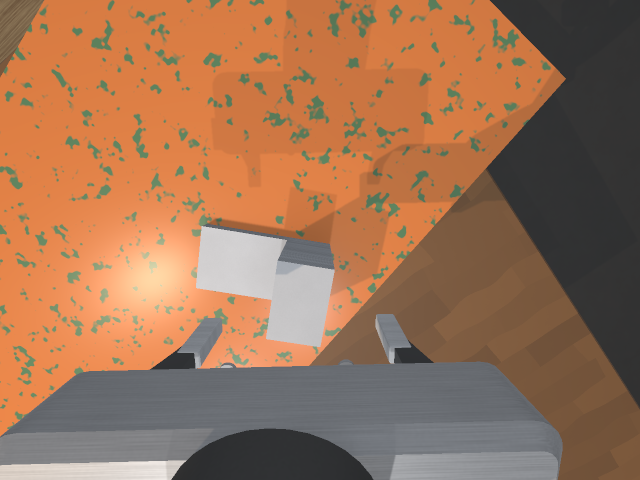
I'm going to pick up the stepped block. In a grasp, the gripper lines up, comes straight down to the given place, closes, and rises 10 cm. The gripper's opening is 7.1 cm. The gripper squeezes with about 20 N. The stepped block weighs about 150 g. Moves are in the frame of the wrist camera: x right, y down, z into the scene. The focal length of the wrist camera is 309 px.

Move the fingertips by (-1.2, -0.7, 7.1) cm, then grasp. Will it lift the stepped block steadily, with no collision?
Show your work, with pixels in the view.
Open fingertips: (236, 287) and (339, 284)
Their height above the table: 4.2 cm
Way in: clear.
The fingers overlap it by 3.0 cm from their tips.
Width at the pads: 3.5 cm
Once gripped, the pads press on it about 10° from head-on.
Weight: about 150 g
Center of mass: (286, 278), 1.3 cm horizontally from the middle of where it's gripped
The pads can hold that.
Answer: Yes.

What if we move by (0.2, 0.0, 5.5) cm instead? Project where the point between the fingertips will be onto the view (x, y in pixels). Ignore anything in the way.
(307, 300)

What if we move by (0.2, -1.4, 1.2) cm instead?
(304, 289)

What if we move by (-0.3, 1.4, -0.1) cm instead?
(293, 352)

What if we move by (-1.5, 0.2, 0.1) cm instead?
(267, 326)
